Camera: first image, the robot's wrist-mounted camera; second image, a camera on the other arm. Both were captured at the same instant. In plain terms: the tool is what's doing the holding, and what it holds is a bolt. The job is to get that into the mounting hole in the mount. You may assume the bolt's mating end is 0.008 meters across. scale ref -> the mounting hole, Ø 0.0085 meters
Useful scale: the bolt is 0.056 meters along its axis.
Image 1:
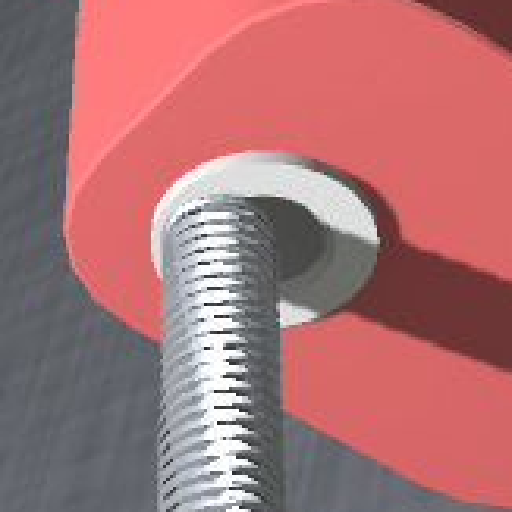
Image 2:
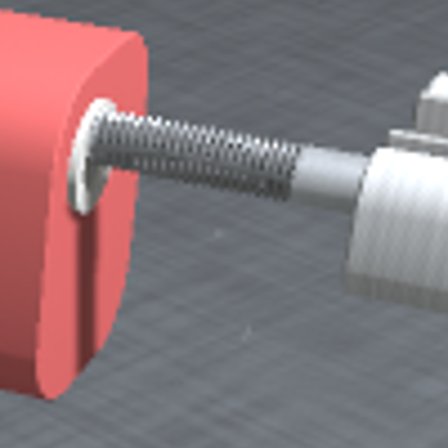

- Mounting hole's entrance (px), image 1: [264, 247]
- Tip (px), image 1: [219, 233]
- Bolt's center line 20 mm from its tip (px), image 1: [221, 458]
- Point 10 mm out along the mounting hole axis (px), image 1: [267, 354]
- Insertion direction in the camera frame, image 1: [0.02, -0.57, 0.82]
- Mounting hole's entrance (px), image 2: [97, 157]
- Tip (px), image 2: [98, 136]
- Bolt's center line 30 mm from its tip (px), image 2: [308, 176]
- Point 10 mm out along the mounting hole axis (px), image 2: [164, 169]
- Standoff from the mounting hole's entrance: 0.2 mm
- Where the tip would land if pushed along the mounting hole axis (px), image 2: [97, 136]
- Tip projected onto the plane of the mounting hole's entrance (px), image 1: [219, 232]
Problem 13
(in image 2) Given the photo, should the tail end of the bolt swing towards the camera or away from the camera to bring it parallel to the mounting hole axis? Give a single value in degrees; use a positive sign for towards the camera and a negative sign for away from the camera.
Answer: 0
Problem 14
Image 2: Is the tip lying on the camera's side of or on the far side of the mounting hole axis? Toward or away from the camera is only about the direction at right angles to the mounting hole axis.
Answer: Camera's side
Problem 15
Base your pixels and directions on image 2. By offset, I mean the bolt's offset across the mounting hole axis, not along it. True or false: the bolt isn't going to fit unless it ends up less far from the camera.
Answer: False
